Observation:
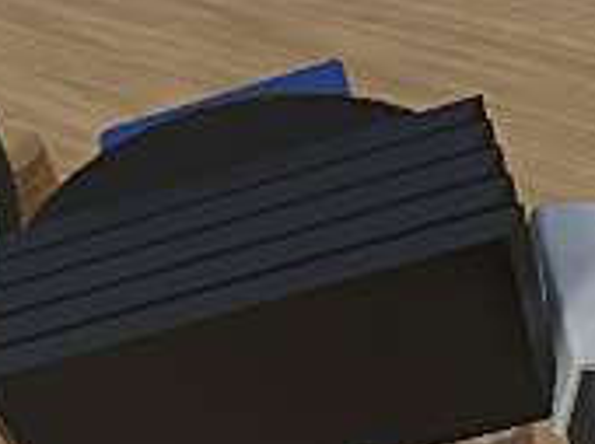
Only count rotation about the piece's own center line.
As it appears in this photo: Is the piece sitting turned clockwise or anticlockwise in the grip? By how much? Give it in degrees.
18° anticlockwise

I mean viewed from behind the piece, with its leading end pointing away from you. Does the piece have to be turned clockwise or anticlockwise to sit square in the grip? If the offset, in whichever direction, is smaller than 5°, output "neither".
Clockwise

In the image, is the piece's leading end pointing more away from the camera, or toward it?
Away
